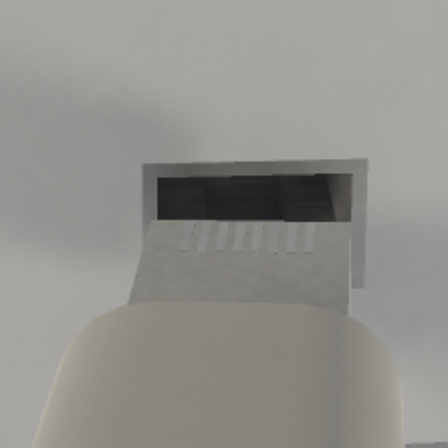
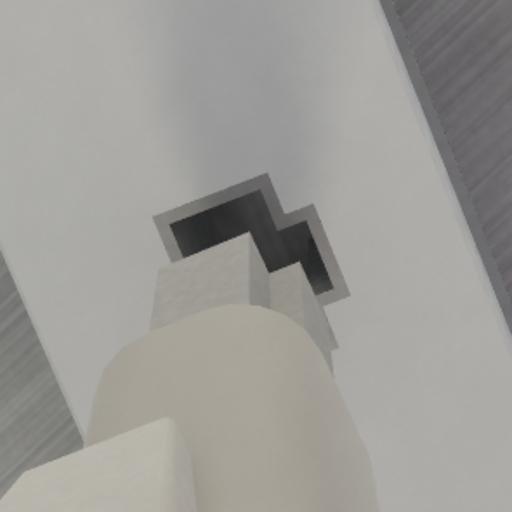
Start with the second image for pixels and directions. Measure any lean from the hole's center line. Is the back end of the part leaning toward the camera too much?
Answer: No

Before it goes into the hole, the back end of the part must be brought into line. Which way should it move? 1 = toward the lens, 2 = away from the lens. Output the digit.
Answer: 1

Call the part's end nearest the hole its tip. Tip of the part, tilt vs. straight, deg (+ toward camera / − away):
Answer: 7°

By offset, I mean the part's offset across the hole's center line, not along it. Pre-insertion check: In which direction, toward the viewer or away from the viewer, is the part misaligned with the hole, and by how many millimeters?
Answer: Away from the viewer, 0.7 mm

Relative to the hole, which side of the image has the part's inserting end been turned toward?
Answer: Left
